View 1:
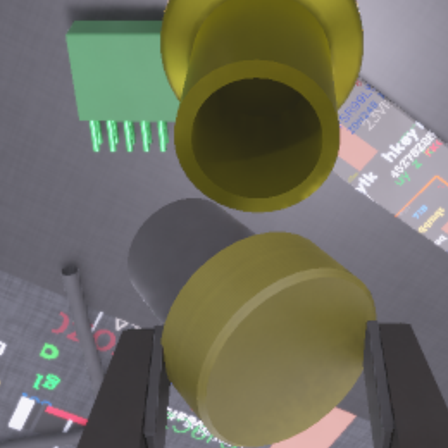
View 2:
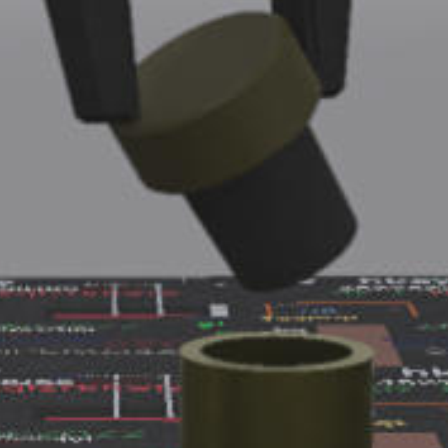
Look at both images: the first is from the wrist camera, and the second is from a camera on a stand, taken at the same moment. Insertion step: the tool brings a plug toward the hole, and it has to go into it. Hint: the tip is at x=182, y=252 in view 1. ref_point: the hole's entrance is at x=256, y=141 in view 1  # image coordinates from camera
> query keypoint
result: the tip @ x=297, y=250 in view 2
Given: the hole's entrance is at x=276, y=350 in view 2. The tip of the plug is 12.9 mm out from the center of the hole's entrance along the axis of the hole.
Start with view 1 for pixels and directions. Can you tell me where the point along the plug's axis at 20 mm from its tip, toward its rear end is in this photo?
x=235, y=306
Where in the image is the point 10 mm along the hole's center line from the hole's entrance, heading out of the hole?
x=255, y=167
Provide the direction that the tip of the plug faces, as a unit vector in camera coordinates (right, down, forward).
[-0.52, -0.51, 0.68]
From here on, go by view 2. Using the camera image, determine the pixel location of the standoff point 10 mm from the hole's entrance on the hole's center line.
x=277, y=290
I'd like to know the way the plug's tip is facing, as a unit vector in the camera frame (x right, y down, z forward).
[0.51, 0.77, 0.39]
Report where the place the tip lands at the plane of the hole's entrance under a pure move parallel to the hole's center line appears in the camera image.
x=296, y=325
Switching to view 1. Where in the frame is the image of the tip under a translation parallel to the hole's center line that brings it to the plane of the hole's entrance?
x=188, y=215
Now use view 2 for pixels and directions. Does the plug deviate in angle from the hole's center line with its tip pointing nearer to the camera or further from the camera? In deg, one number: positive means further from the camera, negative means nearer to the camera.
20
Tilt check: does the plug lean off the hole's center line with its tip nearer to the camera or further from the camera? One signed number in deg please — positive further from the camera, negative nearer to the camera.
20
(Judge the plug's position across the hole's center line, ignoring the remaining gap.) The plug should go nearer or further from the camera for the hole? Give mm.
Nearer, 21.3 mm.
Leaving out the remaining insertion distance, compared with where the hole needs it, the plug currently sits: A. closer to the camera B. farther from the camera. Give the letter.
B
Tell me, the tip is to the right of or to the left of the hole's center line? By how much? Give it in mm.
3.2 mm right
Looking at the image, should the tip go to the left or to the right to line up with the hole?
left
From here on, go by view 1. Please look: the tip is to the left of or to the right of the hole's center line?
left
